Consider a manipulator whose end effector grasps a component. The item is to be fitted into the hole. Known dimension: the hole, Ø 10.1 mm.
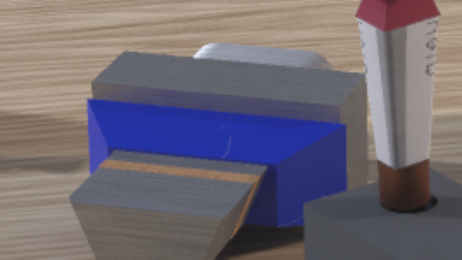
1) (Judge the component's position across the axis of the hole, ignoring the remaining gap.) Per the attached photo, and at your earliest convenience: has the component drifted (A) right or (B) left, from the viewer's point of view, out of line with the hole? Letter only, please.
B

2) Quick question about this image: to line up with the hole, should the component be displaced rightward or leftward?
It should be displaced rightward.

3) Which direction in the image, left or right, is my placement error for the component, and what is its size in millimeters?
Left, 1 mm

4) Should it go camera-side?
No.

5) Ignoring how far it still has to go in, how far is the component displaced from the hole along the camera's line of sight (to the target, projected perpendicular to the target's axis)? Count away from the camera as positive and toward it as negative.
-1 mm

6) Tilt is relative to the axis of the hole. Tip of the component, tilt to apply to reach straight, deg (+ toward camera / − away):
2.7°
